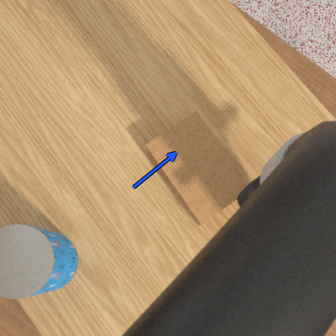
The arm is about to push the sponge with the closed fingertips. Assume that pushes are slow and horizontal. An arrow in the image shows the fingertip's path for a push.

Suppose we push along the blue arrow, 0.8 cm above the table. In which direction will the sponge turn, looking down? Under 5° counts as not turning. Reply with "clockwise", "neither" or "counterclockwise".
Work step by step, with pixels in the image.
The push goes from (134, 186) to (175, 153).
In the image, it goes mostly right.
The center of mass is at (197, 168).
The push's line passes above the center of mass.
Pushing right, above the center of mass, turns it clockwise.
Answer: clockwise
